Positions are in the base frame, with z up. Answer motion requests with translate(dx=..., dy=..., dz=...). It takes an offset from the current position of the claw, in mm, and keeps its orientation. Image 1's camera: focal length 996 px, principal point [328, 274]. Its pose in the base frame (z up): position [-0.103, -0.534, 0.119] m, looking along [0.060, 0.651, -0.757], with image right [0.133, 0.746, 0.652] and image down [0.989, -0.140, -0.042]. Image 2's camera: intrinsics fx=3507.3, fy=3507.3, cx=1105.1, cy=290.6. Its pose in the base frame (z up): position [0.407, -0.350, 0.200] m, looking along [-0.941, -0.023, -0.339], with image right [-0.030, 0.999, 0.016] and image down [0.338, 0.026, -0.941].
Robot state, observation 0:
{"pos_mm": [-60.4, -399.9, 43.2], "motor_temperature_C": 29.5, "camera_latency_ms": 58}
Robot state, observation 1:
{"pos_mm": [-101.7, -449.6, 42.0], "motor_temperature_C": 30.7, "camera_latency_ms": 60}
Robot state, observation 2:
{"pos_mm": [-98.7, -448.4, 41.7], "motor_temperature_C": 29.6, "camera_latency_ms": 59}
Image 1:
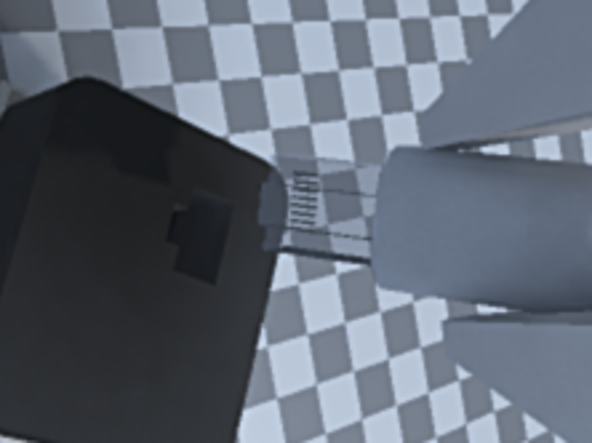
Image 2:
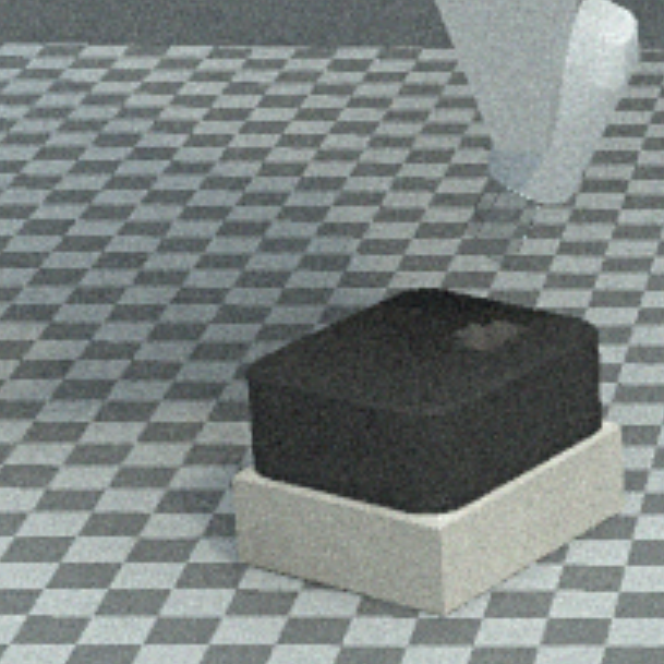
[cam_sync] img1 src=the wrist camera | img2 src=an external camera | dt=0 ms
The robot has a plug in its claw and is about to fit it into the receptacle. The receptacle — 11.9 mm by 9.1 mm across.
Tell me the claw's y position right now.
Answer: -448.4

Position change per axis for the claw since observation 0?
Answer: [-38.3, -48.5, -1.5]

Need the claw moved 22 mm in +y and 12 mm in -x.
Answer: translate(dx=-12.0, dy=22.0, dz=0.0)
